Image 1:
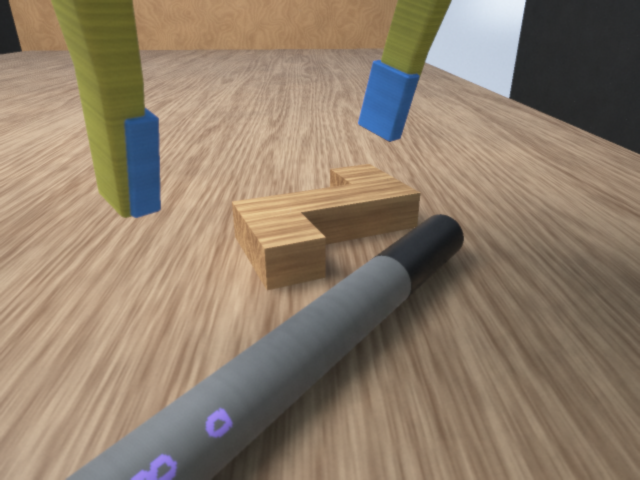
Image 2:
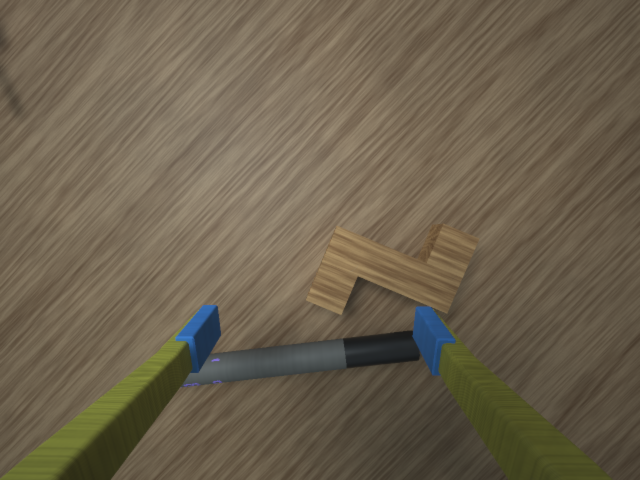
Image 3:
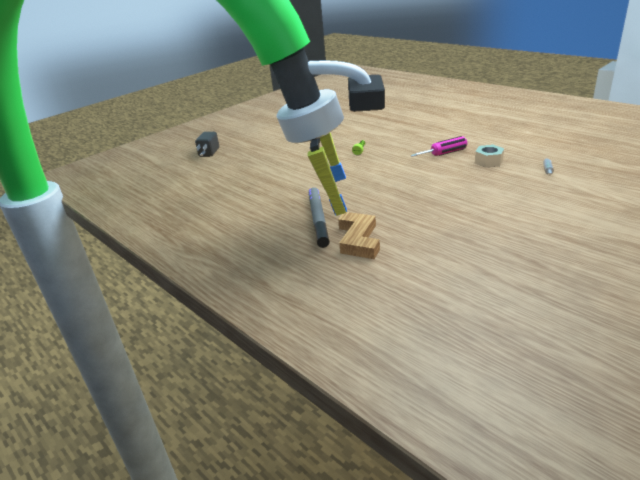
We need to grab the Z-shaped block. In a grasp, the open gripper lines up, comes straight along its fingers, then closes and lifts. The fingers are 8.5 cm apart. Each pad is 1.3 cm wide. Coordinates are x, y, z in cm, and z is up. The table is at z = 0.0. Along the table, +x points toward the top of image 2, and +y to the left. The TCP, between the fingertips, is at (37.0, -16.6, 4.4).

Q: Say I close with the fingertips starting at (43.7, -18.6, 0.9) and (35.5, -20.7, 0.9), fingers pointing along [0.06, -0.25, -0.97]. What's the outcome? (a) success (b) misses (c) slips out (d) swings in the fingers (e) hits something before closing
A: e
